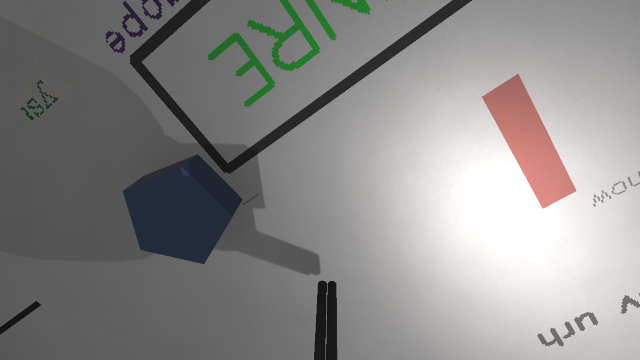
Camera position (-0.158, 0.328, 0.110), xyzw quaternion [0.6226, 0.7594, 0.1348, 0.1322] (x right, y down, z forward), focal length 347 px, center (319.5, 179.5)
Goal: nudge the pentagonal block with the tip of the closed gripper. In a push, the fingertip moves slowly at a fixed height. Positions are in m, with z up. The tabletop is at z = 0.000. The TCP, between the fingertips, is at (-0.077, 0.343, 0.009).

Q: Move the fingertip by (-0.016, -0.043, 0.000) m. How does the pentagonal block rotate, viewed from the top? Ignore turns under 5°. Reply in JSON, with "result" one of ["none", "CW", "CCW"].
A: {"result": "none"}
